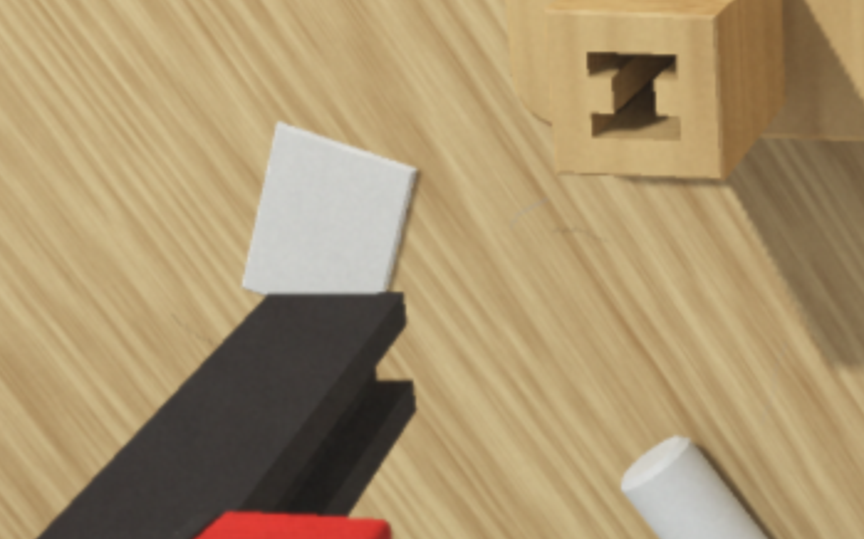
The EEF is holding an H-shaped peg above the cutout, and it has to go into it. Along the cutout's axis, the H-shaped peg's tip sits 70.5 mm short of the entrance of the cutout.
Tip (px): [343, 352]
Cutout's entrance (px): [634, 96]
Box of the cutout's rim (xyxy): [587, 51, 680, 141]
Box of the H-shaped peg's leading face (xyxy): [270, 292, 414, 412]
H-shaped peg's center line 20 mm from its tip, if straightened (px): [203, 480]
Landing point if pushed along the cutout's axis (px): [630, 91]
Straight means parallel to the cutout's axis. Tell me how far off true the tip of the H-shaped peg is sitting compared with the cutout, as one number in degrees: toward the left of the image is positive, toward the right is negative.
7.3°
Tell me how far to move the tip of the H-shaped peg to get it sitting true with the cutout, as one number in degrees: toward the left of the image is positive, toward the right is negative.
-7.3°
